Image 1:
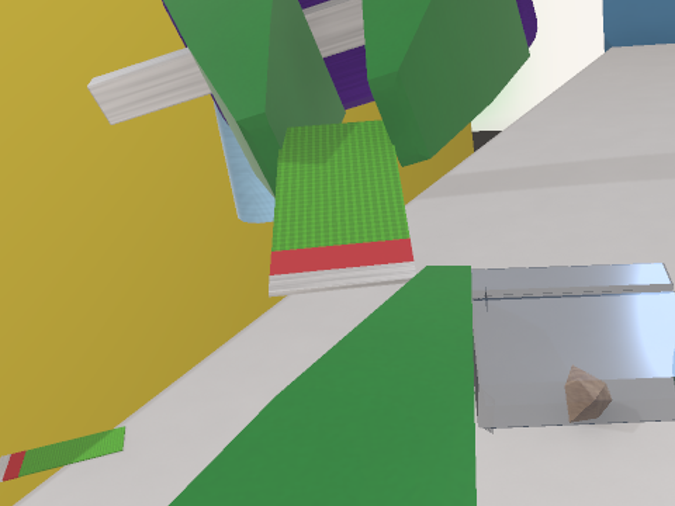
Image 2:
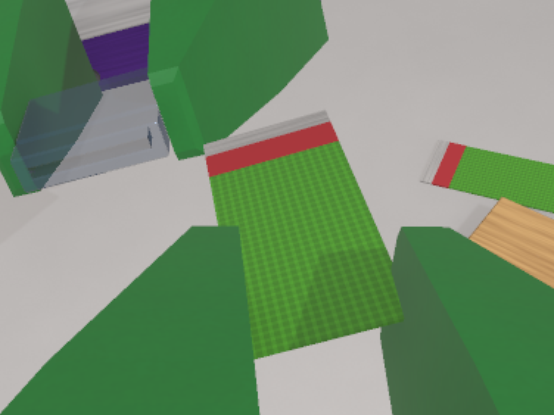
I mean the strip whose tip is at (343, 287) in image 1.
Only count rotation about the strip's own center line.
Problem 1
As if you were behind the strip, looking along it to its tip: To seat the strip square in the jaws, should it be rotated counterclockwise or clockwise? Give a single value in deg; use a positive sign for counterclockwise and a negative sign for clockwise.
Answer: -16

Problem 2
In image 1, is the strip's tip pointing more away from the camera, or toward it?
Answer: Toward
